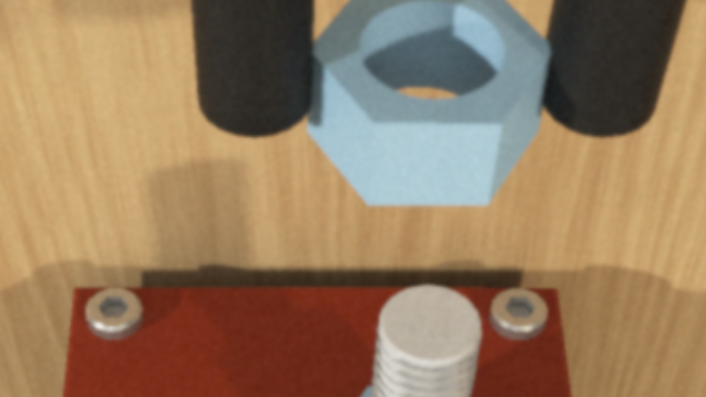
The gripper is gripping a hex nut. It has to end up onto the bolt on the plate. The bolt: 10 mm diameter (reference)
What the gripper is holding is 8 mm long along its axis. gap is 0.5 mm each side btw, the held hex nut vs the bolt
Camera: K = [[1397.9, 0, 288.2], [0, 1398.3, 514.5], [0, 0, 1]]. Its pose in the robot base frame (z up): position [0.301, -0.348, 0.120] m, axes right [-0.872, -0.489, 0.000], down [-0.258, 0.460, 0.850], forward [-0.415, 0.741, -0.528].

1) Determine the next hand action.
Shift the hex nut 3 mm right. Then guide it straight on.
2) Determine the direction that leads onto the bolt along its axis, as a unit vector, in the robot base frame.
[-0.49, 0.87, 0.00]
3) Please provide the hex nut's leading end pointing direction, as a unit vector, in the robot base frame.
[-0.49, 0.87, 0.00]
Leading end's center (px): [422, 134]
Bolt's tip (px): [430, 322]
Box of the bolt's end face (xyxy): [379, 283, 481, 362]
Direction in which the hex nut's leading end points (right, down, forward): [0.00, 0.53, 0.85]
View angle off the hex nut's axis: 47°
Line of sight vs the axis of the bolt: 40°
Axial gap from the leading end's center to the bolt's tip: 23 mm
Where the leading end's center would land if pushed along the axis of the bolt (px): [402, 321]
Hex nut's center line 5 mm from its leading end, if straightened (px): [427, 85]
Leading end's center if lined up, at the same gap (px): [455, 135]
